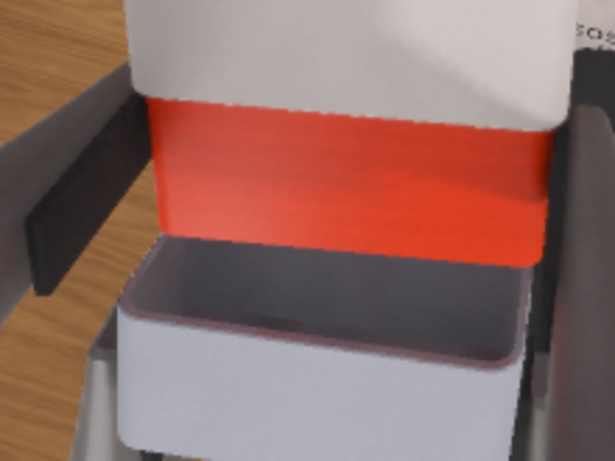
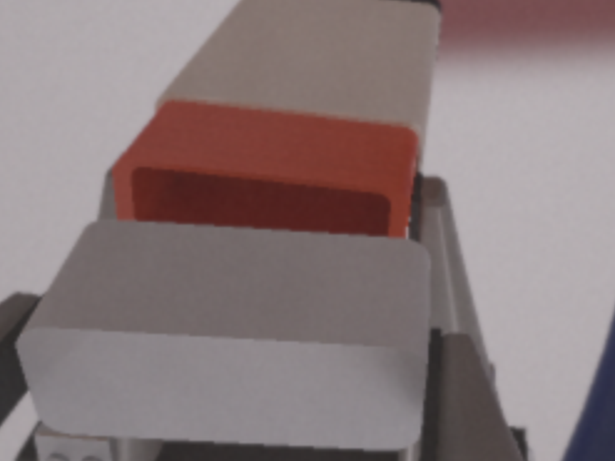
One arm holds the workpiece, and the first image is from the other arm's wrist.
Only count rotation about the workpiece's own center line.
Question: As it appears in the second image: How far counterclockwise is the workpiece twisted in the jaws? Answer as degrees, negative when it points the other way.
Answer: 0
